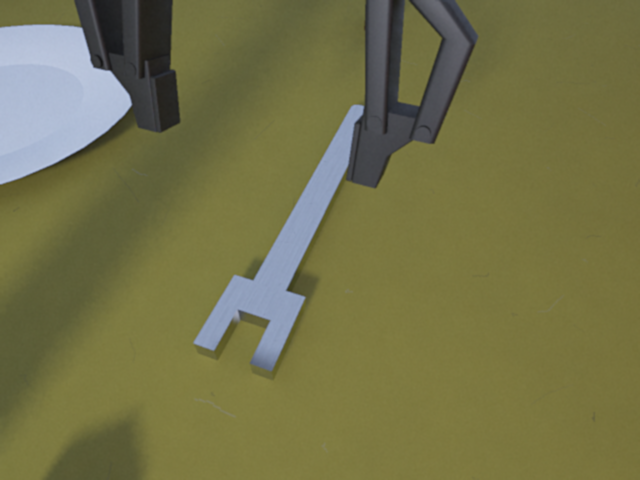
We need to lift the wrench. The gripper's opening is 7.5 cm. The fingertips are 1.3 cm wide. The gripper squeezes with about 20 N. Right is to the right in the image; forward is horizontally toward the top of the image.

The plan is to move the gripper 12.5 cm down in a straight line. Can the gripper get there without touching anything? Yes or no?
No
